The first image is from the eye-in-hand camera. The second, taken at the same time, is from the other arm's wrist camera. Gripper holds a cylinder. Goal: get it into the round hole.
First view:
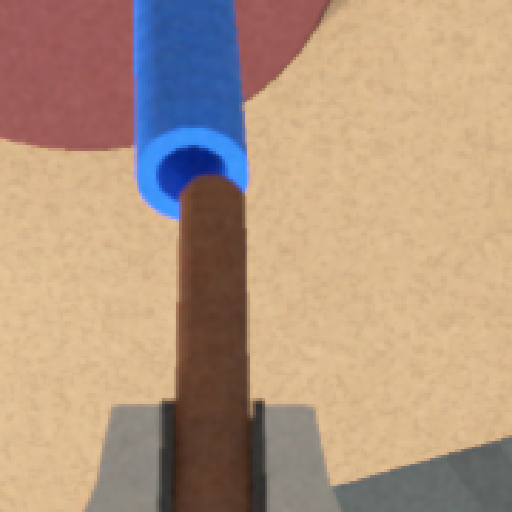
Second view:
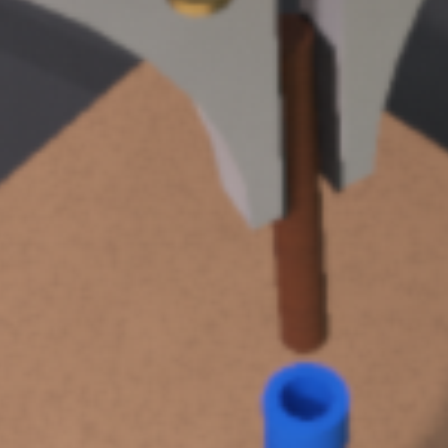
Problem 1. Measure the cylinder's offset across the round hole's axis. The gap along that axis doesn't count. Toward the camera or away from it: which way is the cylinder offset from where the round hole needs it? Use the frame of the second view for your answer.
Away
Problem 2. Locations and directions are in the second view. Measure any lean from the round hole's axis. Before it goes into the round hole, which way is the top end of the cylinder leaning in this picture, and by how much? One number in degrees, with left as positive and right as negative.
2°
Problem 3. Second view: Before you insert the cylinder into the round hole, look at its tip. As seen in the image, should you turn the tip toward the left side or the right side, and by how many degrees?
The left side, 2 degrees
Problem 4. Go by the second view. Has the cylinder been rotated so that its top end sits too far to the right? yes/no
no
